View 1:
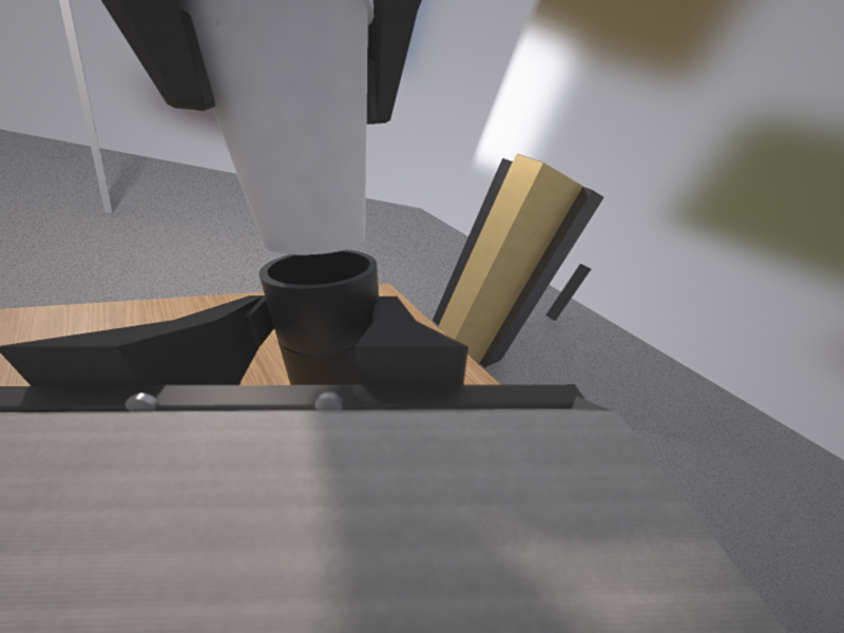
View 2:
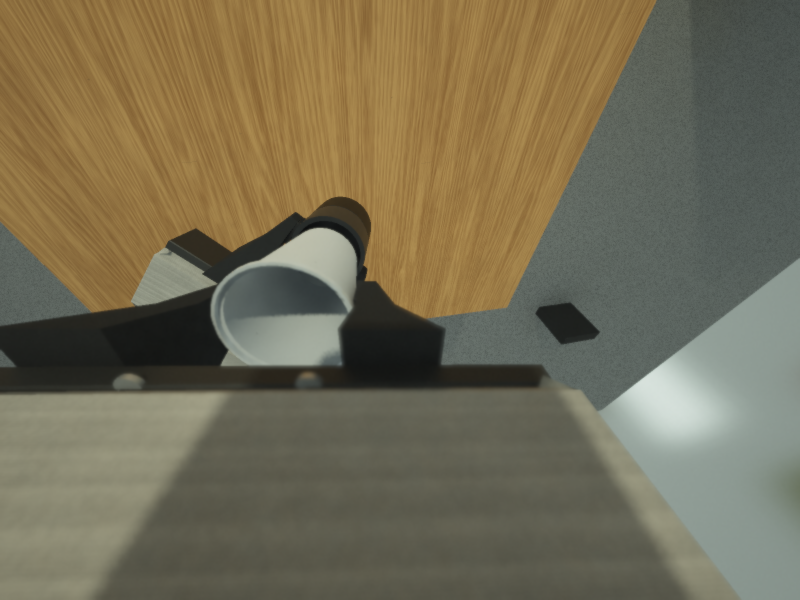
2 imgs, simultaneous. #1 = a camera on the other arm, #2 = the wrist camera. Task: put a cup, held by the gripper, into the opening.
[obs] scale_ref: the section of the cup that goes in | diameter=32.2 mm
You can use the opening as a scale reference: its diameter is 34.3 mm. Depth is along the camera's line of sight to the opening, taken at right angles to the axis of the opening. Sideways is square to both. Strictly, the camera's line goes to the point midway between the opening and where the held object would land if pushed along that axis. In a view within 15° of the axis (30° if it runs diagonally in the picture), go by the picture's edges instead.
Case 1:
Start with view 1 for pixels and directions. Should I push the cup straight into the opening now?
Yes. It's lined up and straight, so slide it straight in.

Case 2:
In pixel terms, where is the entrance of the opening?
(320, 265)

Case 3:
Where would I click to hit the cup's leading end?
(316, 239)

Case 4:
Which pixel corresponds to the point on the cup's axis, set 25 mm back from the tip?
(302, 154)

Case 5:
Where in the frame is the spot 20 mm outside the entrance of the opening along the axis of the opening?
(310, 205)

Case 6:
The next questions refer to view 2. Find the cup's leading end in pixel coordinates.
(324, 259)

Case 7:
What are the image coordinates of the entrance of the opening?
(328, 253)

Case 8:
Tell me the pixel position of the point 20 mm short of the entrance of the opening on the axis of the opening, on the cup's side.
(319, 268)

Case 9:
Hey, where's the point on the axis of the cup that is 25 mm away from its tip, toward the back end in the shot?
(312, 282)

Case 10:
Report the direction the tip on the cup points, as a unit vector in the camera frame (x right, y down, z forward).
[-0.03, -0.51, 0.86]

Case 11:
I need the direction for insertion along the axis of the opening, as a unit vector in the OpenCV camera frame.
[-0.03, -0.51, 0.86]

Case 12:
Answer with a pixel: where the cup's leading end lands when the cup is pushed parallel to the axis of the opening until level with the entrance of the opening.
(328, 253)

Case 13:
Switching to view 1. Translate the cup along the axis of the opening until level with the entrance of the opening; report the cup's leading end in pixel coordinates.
(320, 265)
